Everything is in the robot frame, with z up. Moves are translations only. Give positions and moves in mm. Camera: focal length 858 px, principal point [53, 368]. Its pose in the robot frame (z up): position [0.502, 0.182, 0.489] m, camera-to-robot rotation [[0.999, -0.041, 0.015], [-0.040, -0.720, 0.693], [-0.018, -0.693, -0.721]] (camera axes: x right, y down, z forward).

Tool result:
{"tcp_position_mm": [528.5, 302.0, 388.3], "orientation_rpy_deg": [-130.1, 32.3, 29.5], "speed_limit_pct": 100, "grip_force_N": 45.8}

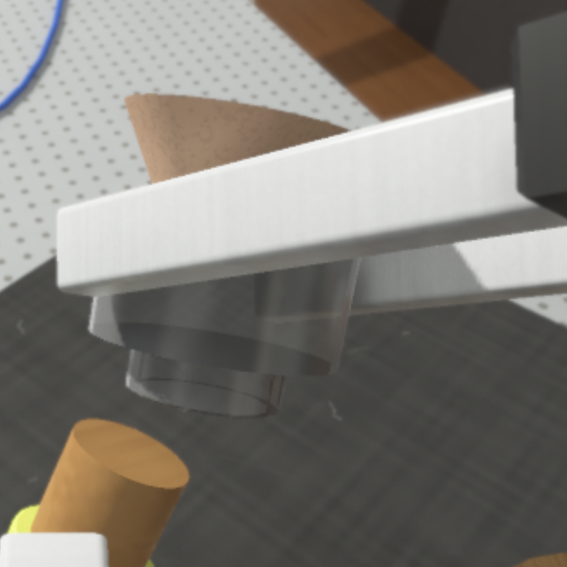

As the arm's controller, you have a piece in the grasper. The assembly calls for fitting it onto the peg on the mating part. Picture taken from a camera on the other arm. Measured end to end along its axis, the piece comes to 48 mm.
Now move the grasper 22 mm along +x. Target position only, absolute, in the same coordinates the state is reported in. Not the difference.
[550.5, 302.0, 388.3]

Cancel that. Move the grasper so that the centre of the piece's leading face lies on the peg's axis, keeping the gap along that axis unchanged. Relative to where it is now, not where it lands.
[-6.3, 3.2, 1.4]

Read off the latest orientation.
[-130.1, 32.3, 29.5]
